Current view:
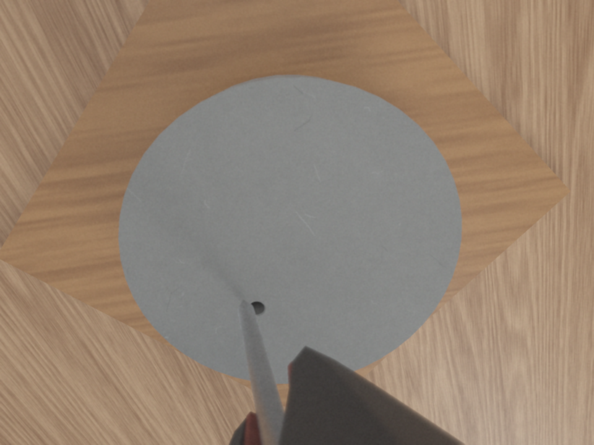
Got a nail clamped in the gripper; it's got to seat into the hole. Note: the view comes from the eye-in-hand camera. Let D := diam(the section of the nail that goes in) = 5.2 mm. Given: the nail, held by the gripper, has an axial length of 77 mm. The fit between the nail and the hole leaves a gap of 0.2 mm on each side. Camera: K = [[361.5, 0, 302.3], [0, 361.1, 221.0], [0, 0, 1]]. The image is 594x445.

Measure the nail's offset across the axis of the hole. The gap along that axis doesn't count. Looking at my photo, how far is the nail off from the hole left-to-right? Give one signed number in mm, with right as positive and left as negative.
-4.6 mm

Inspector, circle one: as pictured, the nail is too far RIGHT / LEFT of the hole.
Left

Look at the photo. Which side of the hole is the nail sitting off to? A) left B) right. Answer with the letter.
A

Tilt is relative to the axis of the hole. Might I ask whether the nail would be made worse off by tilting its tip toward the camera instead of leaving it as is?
No

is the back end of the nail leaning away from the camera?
no

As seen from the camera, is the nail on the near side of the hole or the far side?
near

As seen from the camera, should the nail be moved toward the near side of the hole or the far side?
far

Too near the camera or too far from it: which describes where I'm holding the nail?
Too near the camera.

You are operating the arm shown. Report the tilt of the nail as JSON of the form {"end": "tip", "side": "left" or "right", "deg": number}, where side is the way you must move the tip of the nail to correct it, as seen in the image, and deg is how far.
{"end": "tip", "side": "right", "deg": 8}
